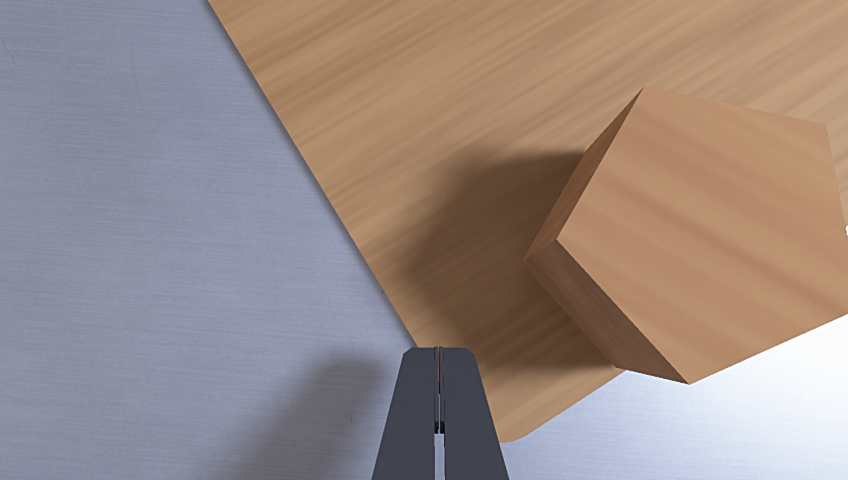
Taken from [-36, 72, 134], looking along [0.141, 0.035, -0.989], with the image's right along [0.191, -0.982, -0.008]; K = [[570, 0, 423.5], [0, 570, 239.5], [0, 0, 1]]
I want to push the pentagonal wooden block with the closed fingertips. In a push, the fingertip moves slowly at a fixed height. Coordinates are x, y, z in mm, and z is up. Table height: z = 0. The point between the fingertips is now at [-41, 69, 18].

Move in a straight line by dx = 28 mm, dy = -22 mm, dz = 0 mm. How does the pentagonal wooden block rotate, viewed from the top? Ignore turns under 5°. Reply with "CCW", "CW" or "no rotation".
CW
